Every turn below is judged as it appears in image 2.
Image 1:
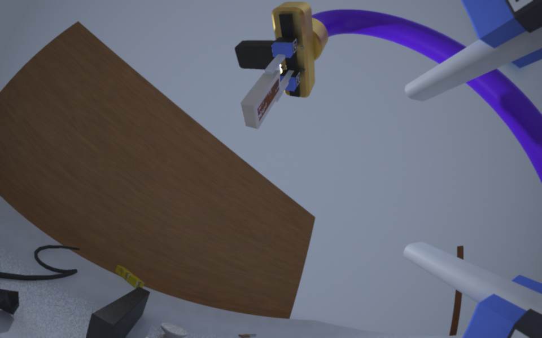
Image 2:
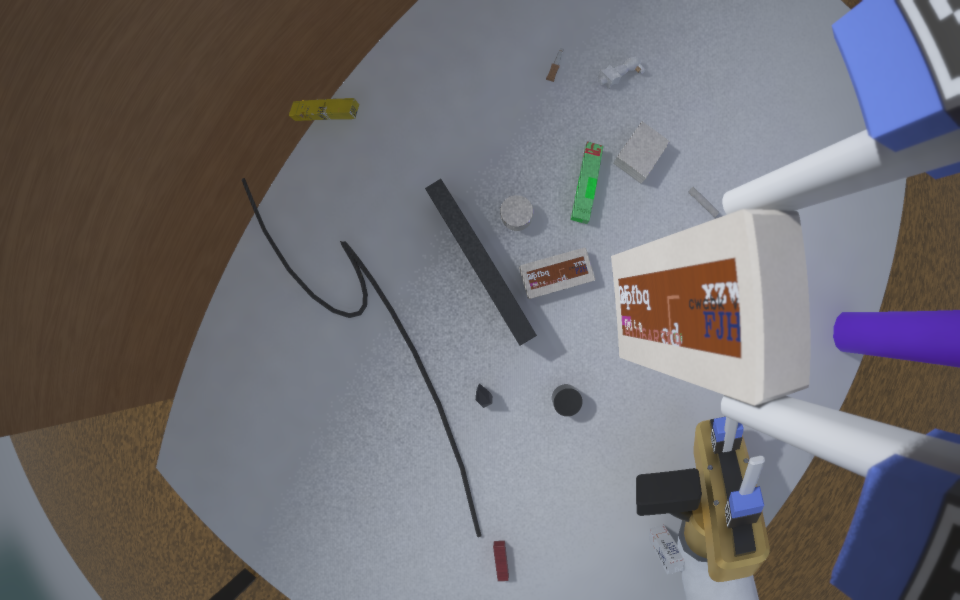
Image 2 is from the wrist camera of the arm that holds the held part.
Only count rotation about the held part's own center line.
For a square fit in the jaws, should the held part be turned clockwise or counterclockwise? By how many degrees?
Clockwise, 6 deg
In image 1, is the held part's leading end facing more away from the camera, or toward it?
Toward
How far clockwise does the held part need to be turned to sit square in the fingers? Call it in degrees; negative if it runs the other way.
+6
